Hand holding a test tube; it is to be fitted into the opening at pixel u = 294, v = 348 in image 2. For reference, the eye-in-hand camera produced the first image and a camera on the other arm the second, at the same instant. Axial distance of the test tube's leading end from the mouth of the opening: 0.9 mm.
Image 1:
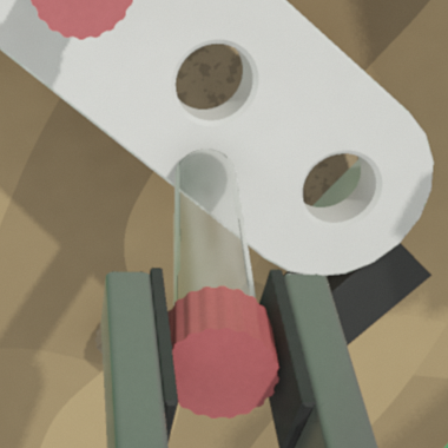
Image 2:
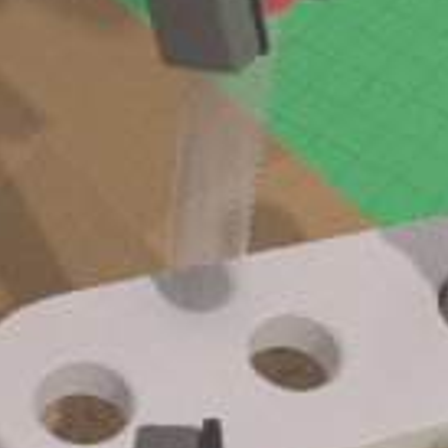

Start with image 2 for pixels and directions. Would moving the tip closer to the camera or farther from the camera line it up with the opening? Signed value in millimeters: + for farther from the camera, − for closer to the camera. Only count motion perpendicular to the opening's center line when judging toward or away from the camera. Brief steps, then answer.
Image 2: tip at (202, 288), opening at (294, 348)
Image 1: tip at (205, 174), opening at (215, 83)
Let g be the gap along the axis, d the offset away from image 2's camera, and s the offset to the right in image 2
s ≈ -13.4 mm
In image 2 it looks 4.2 mm out along the axis: 0.61 g + 0.79 d + 0.05 s = 4.2
In image 1 it looks -10.5 mm across the axis (right is positive): -0.92 d + 0.4 s = -10.5
Solving: g = 0.7 mm, d = 5.6 mm
Final answer: -5.6

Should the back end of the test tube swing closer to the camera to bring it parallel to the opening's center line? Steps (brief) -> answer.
If it were straight, the test tube would be seen about 40° from end-on
It's seen about 49° from end-on
Its back end leans 49 - 40 = 9° farther from the camera, so its tip points closer to the camera
Final answer: yes

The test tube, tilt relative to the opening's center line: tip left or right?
right
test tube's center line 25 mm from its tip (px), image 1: (210, 251)
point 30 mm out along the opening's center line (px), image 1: (261, 137)
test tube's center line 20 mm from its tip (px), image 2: (217, 162)
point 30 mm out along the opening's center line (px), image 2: (341, 186)
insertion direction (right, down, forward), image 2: [-0.21, 0.57, 0.80]
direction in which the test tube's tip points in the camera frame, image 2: [-0.18, 0.70, 0.69]
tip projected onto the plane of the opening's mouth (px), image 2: (201, 292)
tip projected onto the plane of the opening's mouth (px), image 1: (204, 172)
